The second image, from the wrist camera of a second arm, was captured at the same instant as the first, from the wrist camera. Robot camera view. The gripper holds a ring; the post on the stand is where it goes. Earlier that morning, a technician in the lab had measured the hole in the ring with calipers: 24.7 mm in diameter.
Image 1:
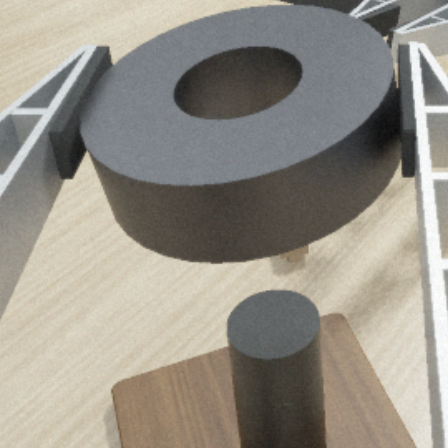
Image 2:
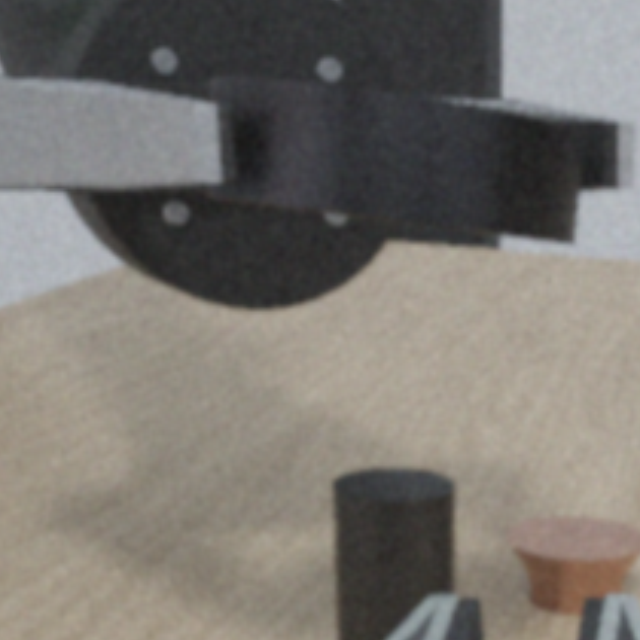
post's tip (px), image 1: [273, 322]
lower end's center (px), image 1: [257, 154]
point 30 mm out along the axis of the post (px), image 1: [264, 215]
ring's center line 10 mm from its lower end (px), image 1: [246, 114]
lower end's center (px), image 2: [395, 222]
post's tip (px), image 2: [394, 483]
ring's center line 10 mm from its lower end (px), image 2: [399, 159]
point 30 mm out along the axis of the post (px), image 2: [392, 311]
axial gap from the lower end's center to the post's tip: 44.9 mm
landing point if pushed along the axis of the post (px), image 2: [398, 484]
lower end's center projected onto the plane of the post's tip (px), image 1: [271, 319]
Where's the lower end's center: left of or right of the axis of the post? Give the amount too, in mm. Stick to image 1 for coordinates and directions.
0.3 mm left
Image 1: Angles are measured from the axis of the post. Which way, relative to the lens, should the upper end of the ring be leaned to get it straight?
Away from the lens
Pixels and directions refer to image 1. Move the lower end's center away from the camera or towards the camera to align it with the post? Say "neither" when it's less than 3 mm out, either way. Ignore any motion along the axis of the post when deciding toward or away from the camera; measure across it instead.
neither
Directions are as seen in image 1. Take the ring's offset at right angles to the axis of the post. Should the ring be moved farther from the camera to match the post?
No
